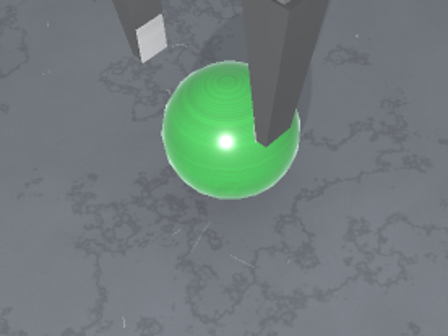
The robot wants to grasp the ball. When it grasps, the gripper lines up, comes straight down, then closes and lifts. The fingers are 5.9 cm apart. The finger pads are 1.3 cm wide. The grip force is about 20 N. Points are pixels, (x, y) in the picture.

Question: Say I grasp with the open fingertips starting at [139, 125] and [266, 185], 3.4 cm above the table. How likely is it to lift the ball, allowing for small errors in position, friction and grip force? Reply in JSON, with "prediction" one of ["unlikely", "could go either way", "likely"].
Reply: {"prediction": "unlikely"}
